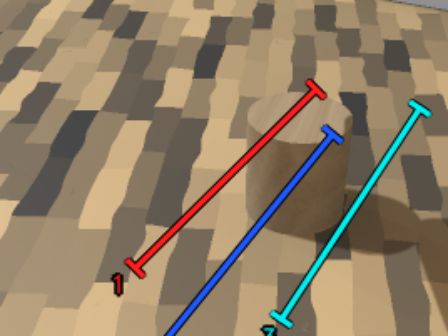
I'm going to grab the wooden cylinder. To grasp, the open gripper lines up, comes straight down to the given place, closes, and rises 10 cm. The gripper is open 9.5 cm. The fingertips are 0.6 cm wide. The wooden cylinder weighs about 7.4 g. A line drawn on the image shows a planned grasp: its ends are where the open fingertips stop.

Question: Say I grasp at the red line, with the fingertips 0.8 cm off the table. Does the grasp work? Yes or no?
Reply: No
